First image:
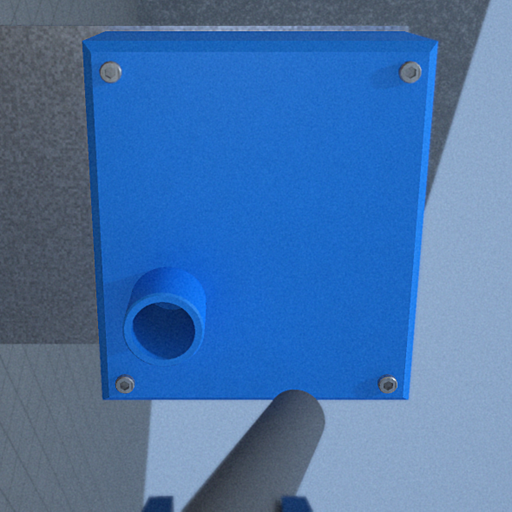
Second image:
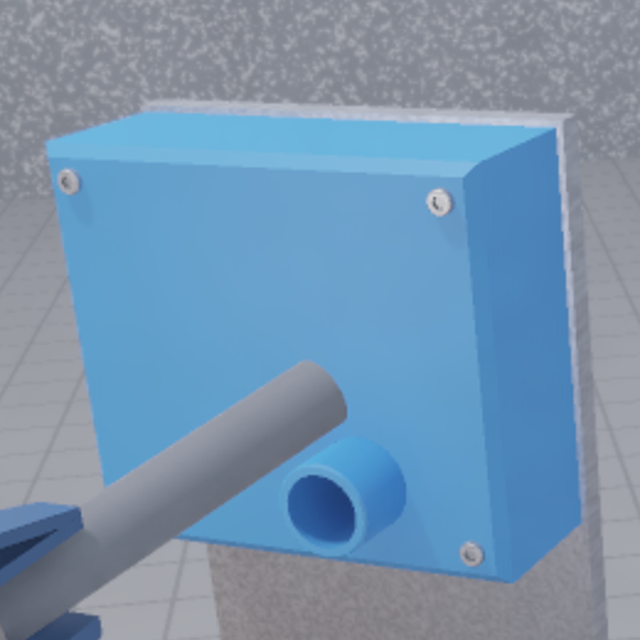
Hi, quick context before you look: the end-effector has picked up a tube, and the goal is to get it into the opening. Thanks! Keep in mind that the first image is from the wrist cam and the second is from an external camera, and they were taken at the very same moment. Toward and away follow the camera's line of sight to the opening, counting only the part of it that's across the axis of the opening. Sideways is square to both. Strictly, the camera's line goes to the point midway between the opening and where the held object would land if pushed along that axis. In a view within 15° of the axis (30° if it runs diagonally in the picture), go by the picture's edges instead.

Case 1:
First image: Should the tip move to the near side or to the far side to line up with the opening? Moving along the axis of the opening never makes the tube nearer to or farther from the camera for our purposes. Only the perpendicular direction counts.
Near side
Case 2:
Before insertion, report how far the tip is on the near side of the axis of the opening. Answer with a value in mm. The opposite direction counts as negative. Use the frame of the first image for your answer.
-10.6
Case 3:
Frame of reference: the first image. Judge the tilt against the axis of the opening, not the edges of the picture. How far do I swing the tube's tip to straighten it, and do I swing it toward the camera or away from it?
20°, toward the camera
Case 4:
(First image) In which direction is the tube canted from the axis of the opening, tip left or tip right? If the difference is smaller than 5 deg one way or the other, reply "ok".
Right
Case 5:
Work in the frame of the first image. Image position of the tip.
(296, 419)
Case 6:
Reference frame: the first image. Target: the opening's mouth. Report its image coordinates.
(163, 331)
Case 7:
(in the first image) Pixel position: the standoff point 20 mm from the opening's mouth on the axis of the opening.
(152, 392)
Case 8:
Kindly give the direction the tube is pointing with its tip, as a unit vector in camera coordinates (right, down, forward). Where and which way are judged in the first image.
[0.25, 0.08, 0.96]
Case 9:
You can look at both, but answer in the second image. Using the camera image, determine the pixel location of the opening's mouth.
(321, 512)
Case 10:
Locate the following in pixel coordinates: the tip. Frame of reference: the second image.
(321, 392)
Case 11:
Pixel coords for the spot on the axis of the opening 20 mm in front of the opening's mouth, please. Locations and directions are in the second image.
(247, 563)
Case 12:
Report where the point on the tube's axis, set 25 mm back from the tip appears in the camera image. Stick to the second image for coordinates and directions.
(181, 485)
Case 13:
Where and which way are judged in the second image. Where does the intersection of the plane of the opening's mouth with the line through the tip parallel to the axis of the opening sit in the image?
(365, 366)
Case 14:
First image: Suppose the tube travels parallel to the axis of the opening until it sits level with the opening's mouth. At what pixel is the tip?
(290, 381)
